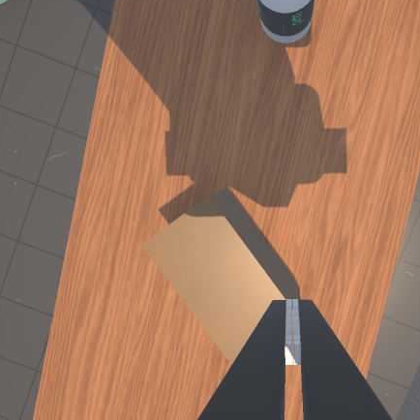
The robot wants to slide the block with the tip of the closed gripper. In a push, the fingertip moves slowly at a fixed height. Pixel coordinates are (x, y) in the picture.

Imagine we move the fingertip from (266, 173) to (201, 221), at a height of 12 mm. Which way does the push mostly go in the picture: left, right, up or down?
left

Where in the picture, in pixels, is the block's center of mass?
(230, 269)

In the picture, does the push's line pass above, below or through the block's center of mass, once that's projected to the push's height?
Above it

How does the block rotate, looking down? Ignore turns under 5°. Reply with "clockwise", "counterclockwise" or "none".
counterclockwise
